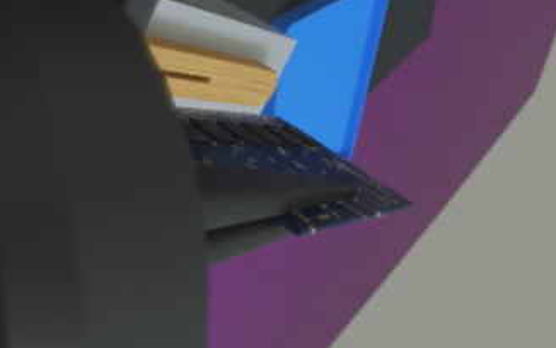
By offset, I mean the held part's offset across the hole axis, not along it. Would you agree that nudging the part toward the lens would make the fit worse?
No
